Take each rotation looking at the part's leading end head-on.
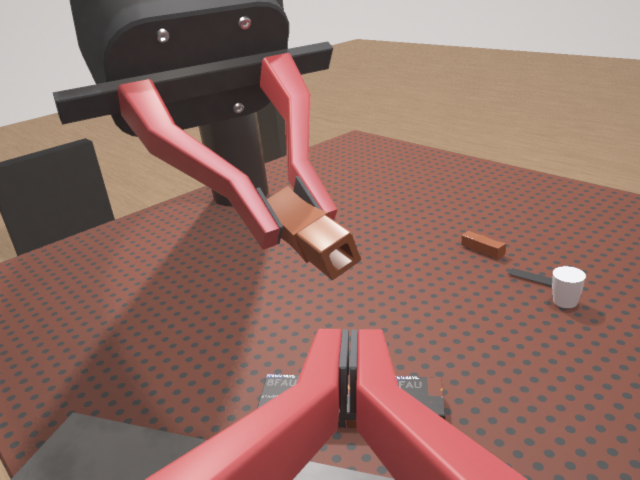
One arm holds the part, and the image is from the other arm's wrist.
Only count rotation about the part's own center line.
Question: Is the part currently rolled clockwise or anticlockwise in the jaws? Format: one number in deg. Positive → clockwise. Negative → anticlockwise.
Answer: -17
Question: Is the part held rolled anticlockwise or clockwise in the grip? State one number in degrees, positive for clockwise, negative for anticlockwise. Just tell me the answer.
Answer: -17
